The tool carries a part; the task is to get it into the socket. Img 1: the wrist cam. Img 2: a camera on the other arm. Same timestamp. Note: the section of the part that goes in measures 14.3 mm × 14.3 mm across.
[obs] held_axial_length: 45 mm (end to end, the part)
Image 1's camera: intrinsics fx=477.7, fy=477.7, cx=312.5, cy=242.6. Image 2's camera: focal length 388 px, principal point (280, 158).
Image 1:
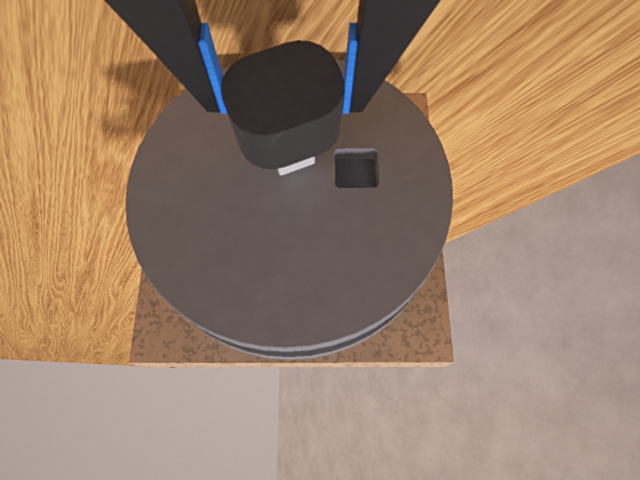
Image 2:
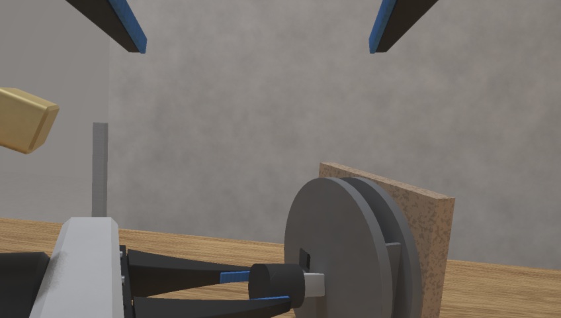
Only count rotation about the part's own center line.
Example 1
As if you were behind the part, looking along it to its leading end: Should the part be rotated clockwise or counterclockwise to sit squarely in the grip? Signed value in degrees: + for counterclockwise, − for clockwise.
-21

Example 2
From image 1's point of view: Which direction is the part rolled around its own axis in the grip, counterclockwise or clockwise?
counterclockwise
